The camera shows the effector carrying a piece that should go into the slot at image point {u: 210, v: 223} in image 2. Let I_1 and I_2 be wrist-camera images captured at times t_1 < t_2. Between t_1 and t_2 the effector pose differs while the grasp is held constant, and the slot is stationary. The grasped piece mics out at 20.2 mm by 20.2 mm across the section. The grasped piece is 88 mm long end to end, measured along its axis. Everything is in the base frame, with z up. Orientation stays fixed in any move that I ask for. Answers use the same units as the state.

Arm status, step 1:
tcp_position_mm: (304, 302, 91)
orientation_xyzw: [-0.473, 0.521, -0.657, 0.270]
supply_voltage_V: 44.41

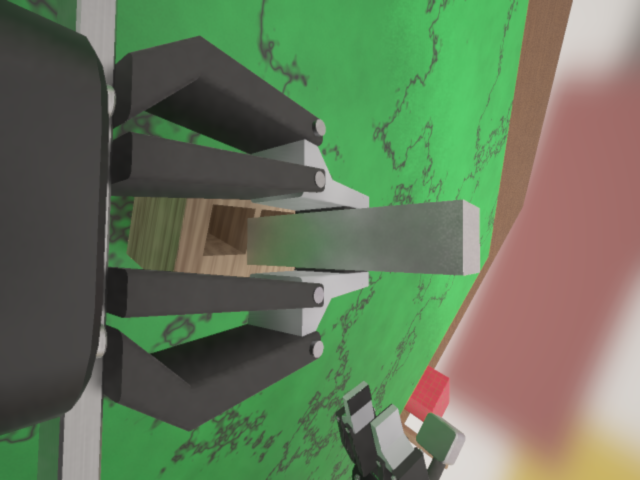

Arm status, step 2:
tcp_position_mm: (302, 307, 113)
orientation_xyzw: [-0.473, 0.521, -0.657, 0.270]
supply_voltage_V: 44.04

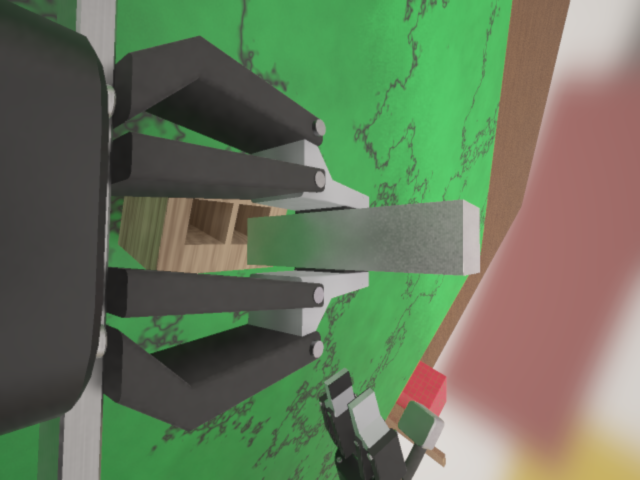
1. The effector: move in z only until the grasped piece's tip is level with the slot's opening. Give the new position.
(302, 307, 82)
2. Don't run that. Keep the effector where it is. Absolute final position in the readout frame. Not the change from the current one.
(302, 307, 113)
